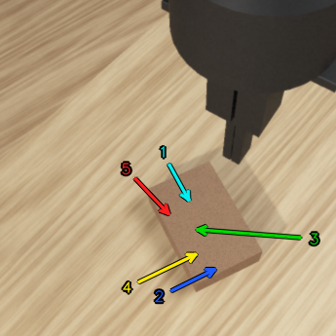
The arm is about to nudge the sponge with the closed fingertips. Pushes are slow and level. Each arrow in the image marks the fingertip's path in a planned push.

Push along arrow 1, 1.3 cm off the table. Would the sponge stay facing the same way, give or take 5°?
Yes.
